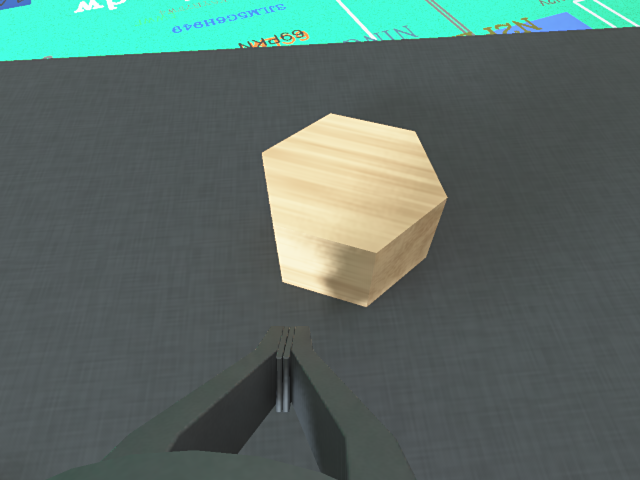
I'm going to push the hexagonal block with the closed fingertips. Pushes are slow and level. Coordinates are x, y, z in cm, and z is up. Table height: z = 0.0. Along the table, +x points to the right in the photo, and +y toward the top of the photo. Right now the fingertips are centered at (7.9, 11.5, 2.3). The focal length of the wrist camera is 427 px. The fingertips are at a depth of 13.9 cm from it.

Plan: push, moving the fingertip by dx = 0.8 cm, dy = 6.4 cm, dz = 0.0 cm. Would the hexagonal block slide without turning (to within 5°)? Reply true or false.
false
